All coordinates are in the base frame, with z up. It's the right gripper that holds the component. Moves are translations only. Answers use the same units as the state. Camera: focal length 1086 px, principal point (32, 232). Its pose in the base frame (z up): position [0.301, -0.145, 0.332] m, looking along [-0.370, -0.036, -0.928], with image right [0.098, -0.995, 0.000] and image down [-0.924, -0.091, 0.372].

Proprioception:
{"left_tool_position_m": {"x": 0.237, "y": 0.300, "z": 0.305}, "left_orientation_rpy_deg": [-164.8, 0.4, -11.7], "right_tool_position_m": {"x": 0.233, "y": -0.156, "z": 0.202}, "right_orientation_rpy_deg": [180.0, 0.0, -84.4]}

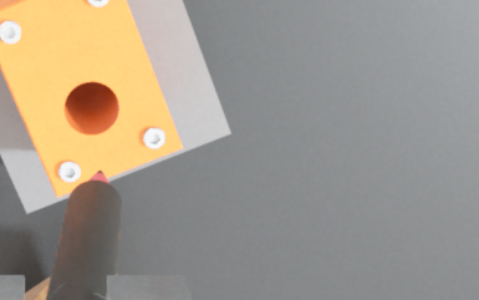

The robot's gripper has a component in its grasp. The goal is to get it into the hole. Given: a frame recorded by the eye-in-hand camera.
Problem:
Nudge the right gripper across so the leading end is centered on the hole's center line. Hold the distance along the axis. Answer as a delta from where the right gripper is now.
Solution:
{"x": 0.002, "y": 0.000, "z": 0.000}

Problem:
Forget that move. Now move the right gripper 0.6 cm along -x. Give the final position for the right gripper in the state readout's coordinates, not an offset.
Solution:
{"x": 0.227, "y": -0.156, "z": 0.202}
